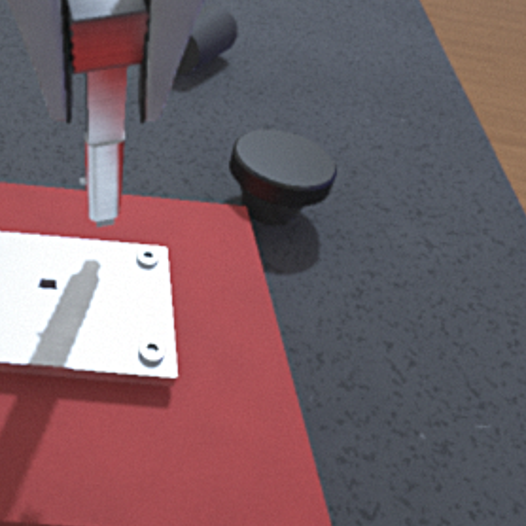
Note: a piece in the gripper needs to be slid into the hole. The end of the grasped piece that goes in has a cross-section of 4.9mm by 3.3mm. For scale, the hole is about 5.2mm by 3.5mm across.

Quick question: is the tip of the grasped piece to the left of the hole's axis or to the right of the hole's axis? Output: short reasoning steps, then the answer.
Tip at [103, 221], hole at [48, 283]
Gap along the axis ≈ 9.0 mm
Pushed straight in, it lands at [100, 245]
Its miss has a component of 48.2 px to the right
Scale that way ≈ 3.72 px/mm
Offset = 48.2 / 3.72 = 13.0 mm
Answer: Right

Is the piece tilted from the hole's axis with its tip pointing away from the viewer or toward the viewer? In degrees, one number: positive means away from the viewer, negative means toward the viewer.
22

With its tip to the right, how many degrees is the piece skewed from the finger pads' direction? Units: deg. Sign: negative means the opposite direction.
0

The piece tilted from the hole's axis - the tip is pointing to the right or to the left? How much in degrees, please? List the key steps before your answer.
Tip at [103, 221]
50 mm back along its center line: [105, 108]
If it were straight, that would be at [126, 53]
The difference has a component of 17.5 px to the left
At about 4.68 px/mm, that's 17.5 / 4.68 = 3.7 mm
Its tail end leans asin(3.7 / 50) = 4° that way, so its tip points to the right
Answer: 4° right

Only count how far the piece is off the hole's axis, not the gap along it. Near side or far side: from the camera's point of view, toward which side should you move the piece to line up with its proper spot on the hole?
Near side

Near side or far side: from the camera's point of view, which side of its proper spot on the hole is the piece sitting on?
Far side

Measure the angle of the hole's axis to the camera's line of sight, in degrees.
42
